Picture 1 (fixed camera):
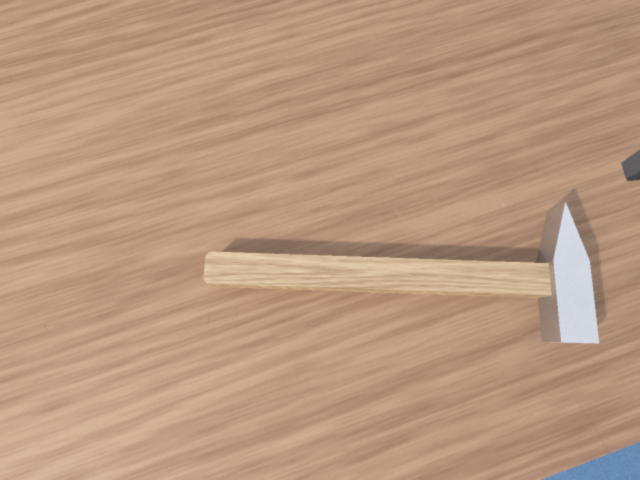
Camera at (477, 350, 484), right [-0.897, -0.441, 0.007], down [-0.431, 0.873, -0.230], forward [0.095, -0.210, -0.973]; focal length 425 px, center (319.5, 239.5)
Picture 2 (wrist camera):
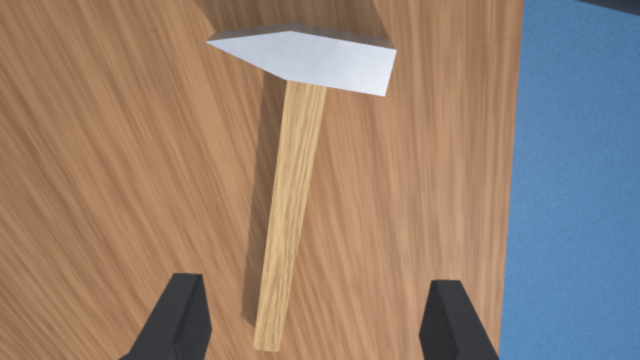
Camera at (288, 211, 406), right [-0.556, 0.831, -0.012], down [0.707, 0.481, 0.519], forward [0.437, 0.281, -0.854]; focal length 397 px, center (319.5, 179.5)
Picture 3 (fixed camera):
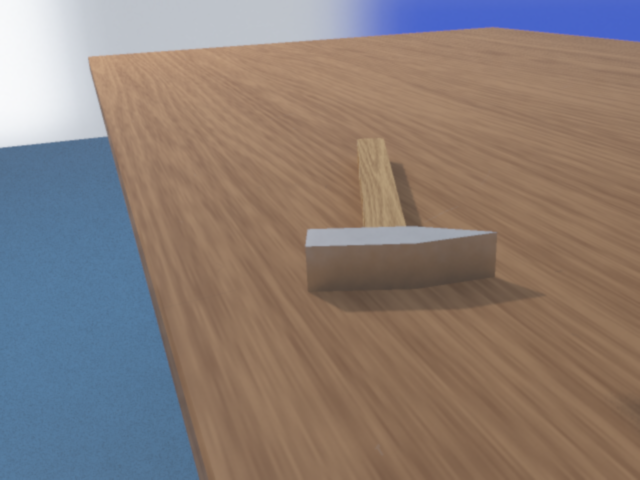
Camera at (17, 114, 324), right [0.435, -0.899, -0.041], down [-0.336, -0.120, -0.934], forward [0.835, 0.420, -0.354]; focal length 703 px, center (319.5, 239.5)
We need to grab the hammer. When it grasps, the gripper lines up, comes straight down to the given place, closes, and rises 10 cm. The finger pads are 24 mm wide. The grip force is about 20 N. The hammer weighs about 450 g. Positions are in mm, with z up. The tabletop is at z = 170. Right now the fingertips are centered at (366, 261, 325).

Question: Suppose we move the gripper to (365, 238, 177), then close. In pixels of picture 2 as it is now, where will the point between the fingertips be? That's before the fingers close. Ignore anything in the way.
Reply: (290, 93)

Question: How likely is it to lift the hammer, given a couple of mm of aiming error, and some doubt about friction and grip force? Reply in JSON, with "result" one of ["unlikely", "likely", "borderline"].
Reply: {"result": "borderline"}

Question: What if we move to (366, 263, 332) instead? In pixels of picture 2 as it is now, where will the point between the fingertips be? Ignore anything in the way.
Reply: (320, 327)
